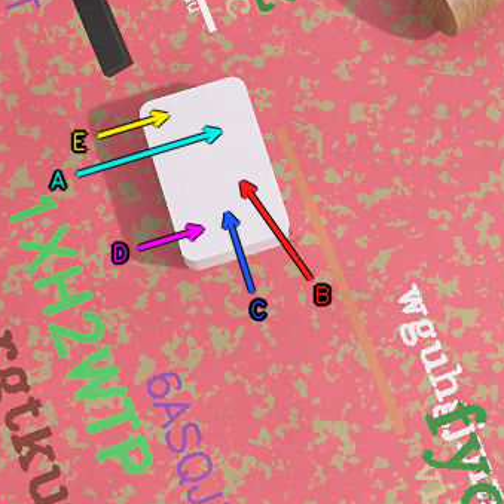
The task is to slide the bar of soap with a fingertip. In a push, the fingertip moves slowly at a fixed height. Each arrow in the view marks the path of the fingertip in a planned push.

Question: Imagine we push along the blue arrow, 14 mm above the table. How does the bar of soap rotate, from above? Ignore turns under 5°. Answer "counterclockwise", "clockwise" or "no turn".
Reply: no turn
